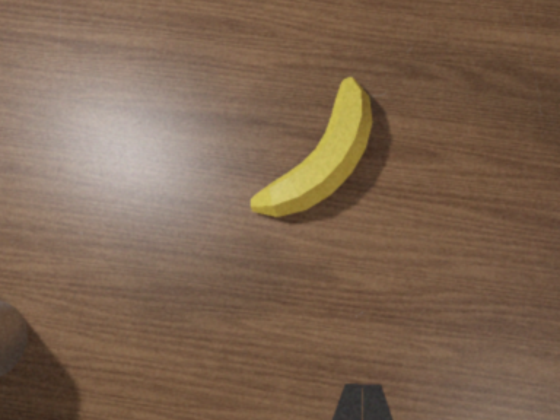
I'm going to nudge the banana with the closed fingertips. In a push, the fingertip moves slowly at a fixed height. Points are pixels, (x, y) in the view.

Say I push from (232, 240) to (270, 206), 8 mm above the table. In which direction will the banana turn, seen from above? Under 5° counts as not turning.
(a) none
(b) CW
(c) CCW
a
